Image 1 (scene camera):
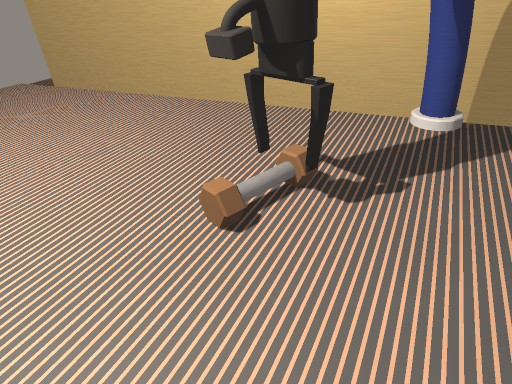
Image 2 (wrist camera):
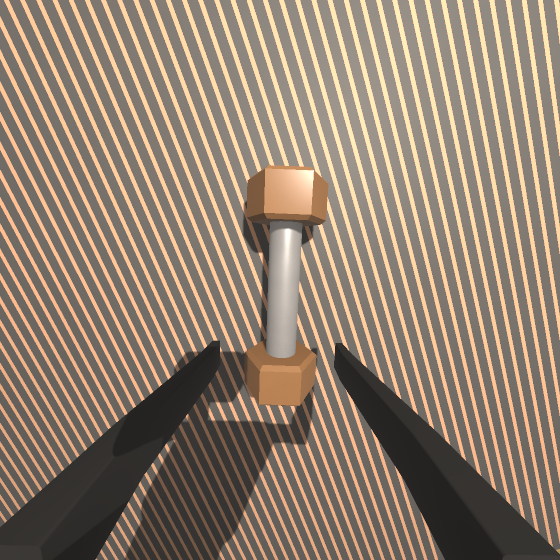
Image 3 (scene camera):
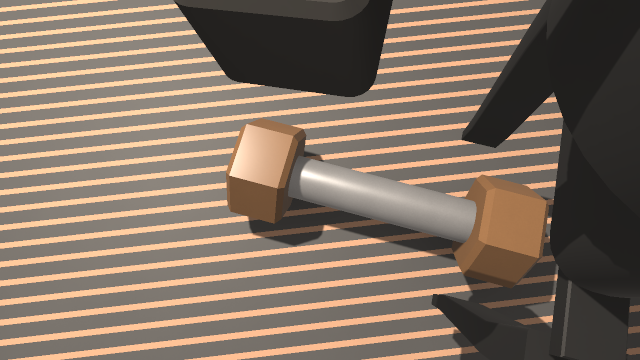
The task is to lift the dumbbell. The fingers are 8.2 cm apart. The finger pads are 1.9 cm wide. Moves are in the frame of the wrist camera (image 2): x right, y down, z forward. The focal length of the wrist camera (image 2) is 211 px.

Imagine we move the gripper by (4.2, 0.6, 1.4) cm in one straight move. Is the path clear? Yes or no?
No

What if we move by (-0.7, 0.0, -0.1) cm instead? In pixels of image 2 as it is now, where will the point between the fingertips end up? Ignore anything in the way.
(267, 354)

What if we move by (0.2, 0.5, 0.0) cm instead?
(280, 361)

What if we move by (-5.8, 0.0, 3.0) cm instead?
(210, 341)

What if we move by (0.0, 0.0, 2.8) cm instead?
(277, 342)

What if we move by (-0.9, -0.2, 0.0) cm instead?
(265, 351)

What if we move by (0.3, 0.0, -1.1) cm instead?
(282, 359)
